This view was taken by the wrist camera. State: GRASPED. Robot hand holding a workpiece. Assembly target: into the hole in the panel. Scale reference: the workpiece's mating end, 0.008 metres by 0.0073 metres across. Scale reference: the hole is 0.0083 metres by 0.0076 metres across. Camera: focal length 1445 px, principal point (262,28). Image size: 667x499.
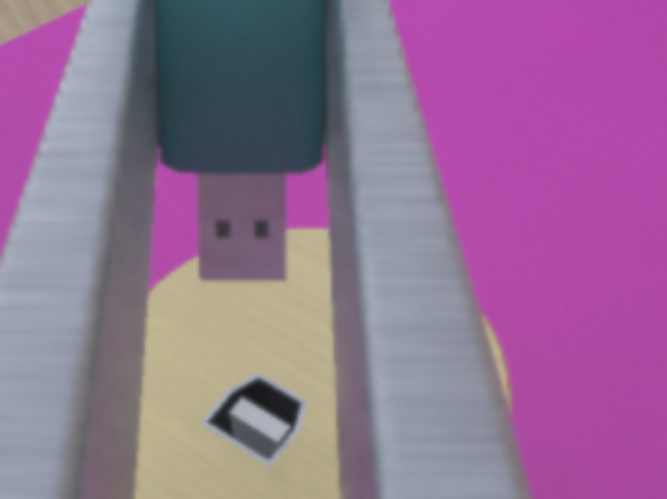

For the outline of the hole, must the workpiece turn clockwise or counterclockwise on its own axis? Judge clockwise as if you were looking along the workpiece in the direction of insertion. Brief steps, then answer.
Across its tip, its midline runs from (201,260) to (286,261)
Matched to the hole, that would run from (210,247) to (278,275)
So it's rolled about 36° counterclockwise
=> clockwise

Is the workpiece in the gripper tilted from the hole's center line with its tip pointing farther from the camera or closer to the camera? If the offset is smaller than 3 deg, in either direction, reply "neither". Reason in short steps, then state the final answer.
If it were straight, the workpiece would be seen about 39° from end-on
It's seen about 58° from end-on
Its rear end leans 58 - 39 = 19° farther from the camera, so its tip points closer to the camera
=> closer

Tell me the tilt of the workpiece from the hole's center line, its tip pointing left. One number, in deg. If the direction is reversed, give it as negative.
6

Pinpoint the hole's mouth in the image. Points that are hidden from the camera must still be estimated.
(259,415)

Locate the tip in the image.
(243,260)

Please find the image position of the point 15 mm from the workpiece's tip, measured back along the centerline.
(242,118)

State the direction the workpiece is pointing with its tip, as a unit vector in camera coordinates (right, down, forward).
[0.00, 0.92, 0.40]

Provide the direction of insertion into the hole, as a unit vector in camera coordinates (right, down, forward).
[0.07, 0.74, 0.67]

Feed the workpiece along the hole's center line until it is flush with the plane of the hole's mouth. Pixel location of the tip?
(264,418)

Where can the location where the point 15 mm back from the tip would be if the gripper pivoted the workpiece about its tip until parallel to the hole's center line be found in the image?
(229,151)
